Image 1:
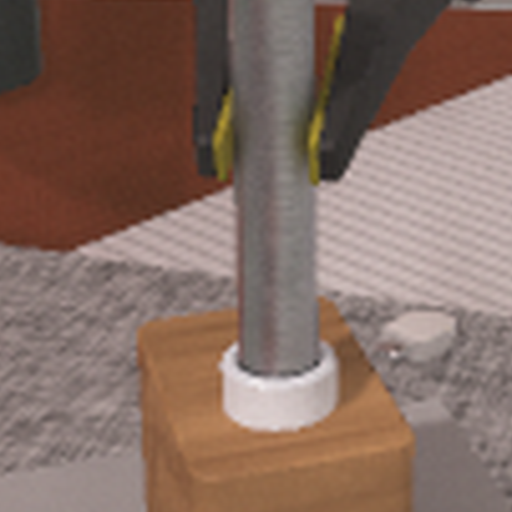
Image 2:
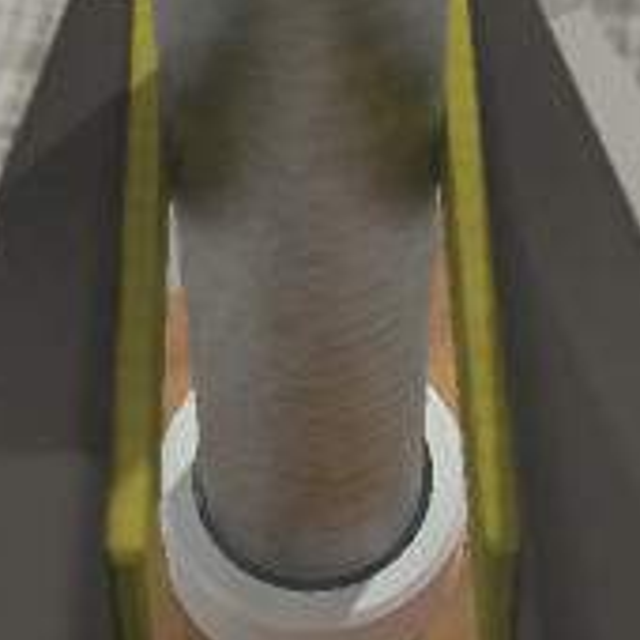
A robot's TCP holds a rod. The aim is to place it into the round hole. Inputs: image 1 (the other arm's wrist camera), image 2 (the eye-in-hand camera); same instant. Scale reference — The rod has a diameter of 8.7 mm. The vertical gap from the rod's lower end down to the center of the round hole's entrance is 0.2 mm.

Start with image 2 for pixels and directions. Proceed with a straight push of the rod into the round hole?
Yes. It's lined up and straight, so slide it straight in.
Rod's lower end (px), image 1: [279, 355]
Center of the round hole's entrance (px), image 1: [279, 356]
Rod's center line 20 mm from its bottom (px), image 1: [275, 192]
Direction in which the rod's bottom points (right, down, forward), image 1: [-0.05, 0.93, 0.37]
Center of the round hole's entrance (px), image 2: [312, 474]
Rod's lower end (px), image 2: [312, 474]
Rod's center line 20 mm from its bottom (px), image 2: [306, 239]
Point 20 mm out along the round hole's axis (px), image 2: [306, 239]
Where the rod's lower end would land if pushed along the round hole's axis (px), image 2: [312, 475]
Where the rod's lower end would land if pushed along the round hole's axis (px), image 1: [279, 356]

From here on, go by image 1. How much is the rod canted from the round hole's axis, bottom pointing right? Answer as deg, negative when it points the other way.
0.0
